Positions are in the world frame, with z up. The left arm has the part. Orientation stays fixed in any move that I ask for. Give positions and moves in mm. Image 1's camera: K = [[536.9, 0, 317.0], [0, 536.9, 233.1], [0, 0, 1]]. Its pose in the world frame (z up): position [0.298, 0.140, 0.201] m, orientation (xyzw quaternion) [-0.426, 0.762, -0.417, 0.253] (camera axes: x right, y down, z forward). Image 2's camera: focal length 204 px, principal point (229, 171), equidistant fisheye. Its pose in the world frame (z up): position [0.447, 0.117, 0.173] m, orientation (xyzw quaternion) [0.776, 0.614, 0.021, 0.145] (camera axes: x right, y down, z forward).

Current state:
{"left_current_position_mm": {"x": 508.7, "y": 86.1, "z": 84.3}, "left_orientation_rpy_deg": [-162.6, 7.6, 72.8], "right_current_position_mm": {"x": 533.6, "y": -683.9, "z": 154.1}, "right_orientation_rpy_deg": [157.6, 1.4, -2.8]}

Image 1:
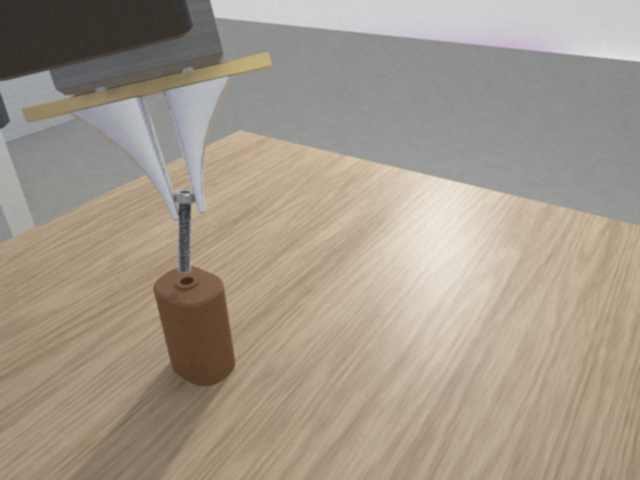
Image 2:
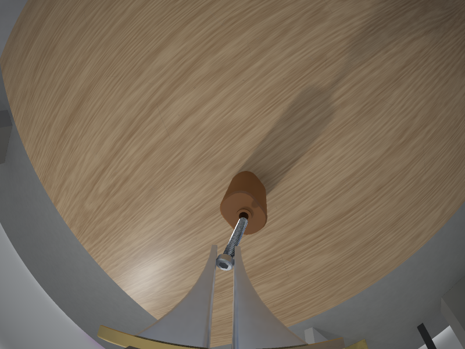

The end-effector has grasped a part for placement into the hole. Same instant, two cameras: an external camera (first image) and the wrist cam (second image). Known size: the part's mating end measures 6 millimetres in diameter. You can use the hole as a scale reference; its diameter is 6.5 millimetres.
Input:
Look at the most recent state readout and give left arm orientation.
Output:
[-162.6, 7.6, 72.8]
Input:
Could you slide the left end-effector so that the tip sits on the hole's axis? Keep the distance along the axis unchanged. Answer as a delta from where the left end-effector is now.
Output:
{"x": -0.4, "y": -0.3, "z": 0.0}
